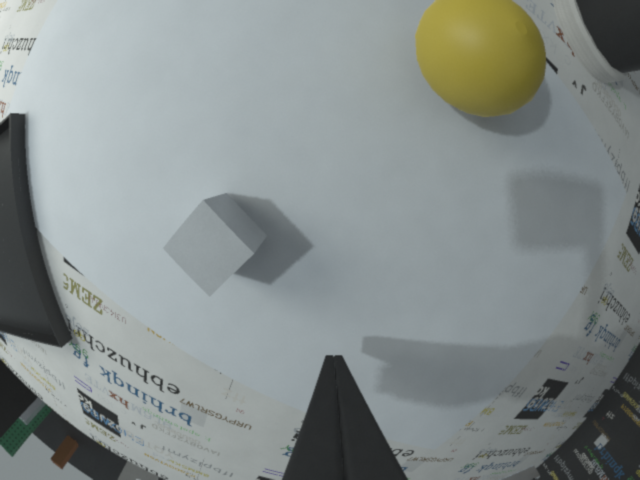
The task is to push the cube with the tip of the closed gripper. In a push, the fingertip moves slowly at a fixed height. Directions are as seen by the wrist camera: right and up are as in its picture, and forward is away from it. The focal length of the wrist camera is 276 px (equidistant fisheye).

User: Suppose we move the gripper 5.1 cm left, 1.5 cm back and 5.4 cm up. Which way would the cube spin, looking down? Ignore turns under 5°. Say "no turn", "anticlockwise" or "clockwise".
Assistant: no turn
